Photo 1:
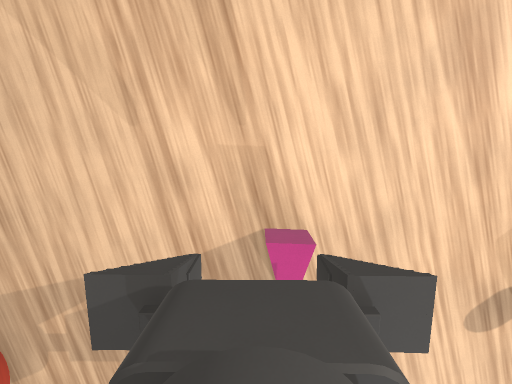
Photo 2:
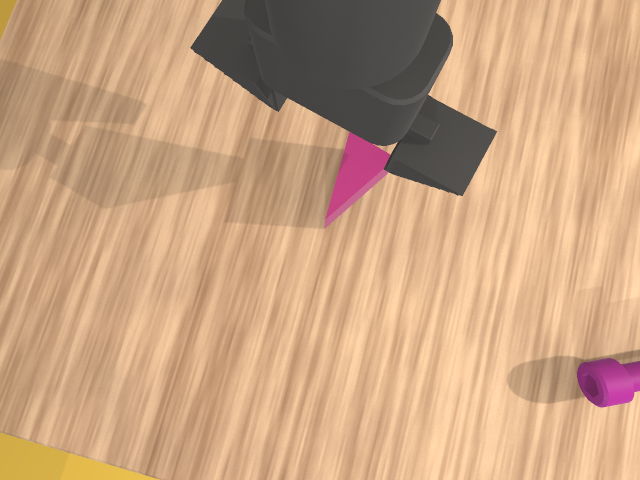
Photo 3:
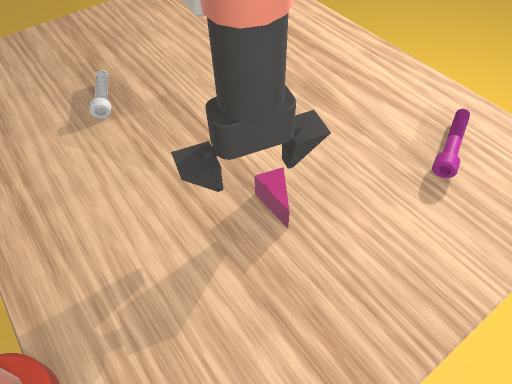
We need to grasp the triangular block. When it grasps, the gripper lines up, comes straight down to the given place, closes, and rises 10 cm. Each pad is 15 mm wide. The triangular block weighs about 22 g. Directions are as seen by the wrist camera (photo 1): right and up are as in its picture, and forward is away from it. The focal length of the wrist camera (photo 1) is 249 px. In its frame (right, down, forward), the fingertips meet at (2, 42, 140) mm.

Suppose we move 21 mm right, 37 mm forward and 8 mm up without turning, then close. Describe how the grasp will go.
It's held firmly, and lifts cleanly.

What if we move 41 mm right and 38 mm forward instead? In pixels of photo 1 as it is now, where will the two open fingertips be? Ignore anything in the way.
(270, 250) and (360, 250)

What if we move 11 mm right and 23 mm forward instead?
(226, 255) and (325, 256)

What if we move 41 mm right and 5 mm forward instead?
(273, 263) and (385, 264)

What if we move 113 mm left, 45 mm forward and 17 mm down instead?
(63, 270) and (149, 270)
